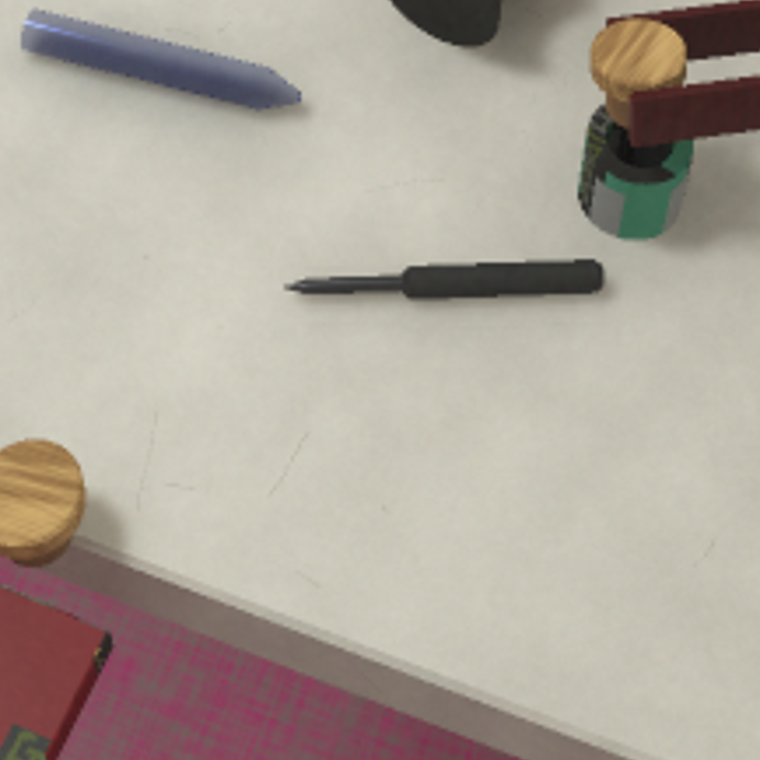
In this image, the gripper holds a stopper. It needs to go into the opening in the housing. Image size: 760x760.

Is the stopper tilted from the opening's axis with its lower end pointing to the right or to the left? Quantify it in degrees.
7° right
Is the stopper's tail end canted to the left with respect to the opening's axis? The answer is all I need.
yes
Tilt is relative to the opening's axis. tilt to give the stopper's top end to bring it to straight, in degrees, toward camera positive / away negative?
+6°
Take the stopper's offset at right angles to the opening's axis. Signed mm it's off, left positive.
2 mm
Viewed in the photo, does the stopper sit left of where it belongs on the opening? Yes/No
Yes
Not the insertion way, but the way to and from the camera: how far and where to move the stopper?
6 mm closer to the camera
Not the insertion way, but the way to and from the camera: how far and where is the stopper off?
6 mm too far from the camera
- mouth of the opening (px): [640, 139]
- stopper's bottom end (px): [638, 106]
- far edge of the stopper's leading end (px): [642, 84]
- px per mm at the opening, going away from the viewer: 2.7
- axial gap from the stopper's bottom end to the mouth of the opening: 8 mm
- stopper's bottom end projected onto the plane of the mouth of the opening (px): [635, 122]
